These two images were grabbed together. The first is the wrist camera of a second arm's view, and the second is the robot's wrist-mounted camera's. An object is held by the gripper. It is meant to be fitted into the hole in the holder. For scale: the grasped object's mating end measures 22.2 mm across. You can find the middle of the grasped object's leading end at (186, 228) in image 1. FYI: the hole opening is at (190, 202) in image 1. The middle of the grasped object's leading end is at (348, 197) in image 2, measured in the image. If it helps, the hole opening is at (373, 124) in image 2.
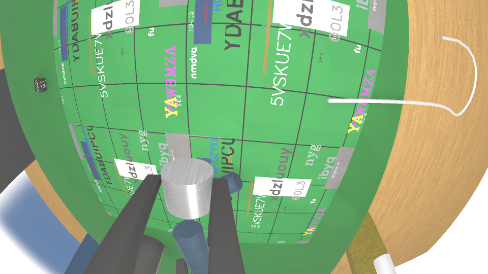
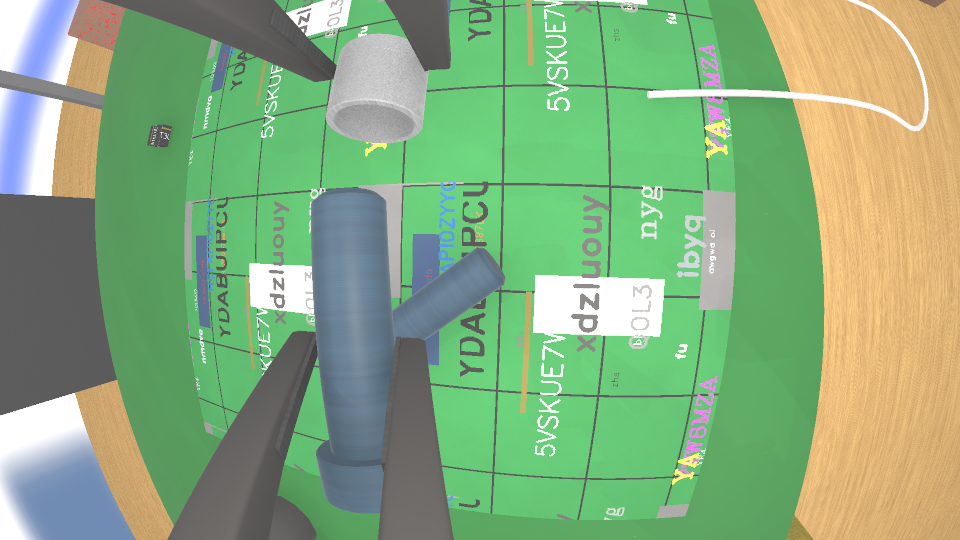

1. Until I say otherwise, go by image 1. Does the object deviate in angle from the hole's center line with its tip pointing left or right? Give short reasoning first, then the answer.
Tip at (186, 228)
50 mm back along its center line: (201, 264)
If it were straight, that would be at (194, 265)
The difference has a component of 7.0 px right
At about 1.14 px/mm, that's 7.0 / 1.14 = 6.1 mm
Its back end leans asin(6.1 / 50) = 7° that way, so its tip points left
Answer: Left

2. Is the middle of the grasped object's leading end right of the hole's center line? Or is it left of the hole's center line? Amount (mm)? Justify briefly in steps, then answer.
Tip at (186, 228), hole at (190, 202)
Gap along the axis ≈ 23.8 mm
Pushed straight in, it lands at (182, 203)
Its miss has a component of 7.4 px left
Scale that way ≈ 1.58 px/mm
Offset = 7.4 / 1.58 = 4.7 mm
Answer: Left, 4.7 mm

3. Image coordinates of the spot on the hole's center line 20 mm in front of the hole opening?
(192, 224)

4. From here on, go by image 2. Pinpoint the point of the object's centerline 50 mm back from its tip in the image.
(358, 372)

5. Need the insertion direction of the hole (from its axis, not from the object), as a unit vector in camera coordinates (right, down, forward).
[0.04, -0.99, 0.10]

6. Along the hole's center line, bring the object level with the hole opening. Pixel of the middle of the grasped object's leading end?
(358, 123)
